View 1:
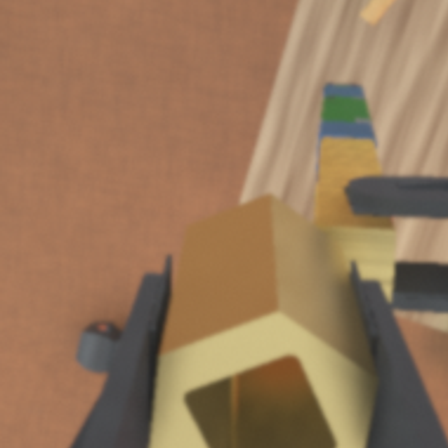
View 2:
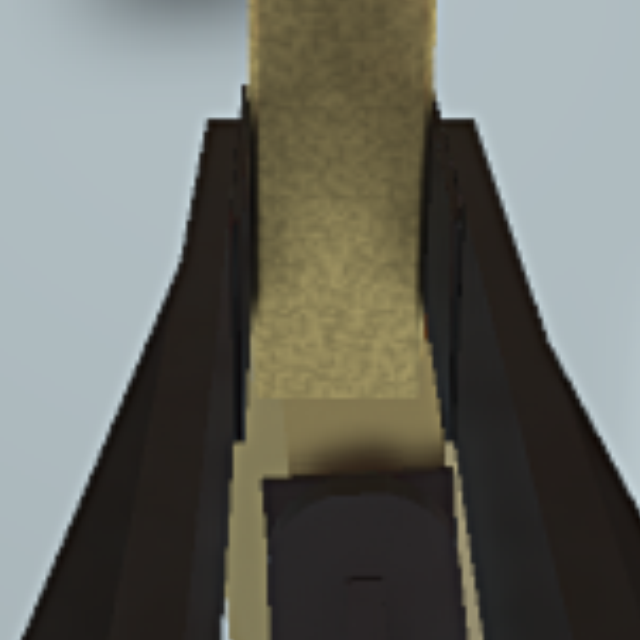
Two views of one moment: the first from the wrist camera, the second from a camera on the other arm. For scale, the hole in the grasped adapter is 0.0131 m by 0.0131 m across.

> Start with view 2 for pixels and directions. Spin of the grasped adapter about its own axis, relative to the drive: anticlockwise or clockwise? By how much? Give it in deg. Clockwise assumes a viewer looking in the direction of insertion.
25 degrees anticlockwise

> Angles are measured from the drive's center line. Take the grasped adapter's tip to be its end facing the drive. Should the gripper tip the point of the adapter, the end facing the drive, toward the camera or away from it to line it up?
Toward the camera

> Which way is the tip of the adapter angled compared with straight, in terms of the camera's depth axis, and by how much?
Away from the camera, 6°

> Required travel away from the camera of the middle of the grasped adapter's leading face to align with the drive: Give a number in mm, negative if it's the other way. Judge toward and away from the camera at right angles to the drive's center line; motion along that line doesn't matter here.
-13.9

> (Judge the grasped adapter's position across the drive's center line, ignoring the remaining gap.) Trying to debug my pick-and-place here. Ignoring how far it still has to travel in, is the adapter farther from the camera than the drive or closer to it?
Farther

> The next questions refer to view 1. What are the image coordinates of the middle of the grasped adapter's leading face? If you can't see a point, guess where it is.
[258, 274]

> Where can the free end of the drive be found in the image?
[351, 267]

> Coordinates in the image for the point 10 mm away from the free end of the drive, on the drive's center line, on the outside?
[352, 291]

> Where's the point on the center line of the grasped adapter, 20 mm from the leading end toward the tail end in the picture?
[259, 340]

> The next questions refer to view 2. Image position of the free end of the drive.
[335, 344]

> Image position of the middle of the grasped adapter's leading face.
[342, 275]

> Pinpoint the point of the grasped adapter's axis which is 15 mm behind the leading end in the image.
[352, 421]

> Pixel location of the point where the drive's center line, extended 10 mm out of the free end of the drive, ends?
[334, 444]

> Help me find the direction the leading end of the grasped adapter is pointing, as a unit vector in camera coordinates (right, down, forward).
[-0.07, -0.96, -0.29]

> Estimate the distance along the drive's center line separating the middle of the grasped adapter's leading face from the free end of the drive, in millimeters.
3.4

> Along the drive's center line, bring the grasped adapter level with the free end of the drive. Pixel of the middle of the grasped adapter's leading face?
[342, 242]

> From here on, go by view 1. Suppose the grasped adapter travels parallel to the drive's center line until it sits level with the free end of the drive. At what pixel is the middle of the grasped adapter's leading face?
[260, 267]
